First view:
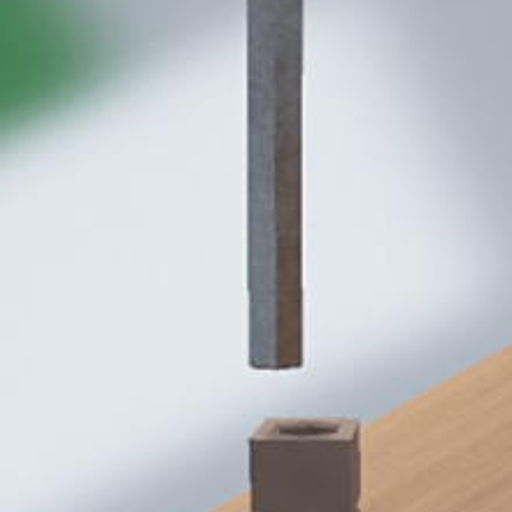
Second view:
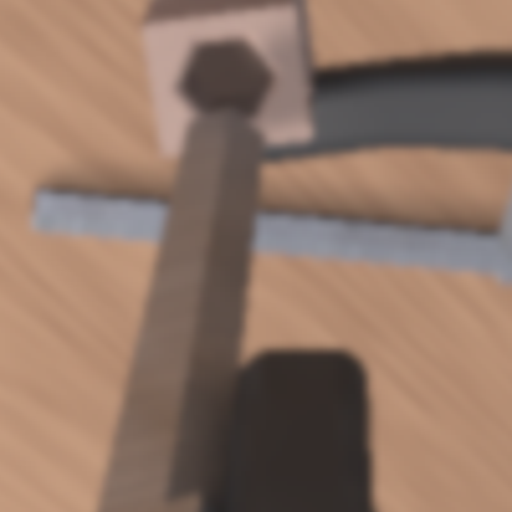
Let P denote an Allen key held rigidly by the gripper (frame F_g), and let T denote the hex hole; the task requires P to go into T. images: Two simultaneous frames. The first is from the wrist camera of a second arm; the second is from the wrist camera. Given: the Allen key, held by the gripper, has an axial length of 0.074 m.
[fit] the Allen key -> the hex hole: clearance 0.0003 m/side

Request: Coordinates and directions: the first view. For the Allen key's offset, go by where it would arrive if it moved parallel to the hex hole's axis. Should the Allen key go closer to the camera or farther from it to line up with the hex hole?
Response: Closer

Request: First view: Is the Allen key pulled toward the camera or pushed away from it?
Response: pushed

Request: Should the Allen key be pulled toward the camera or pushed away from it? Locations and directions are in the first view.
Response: pulled

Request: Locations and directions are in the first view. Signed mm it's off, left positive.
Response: 3.1 mm

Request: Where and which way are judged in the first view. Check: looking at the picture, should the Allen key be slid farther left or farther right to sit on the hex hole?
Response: Farther right
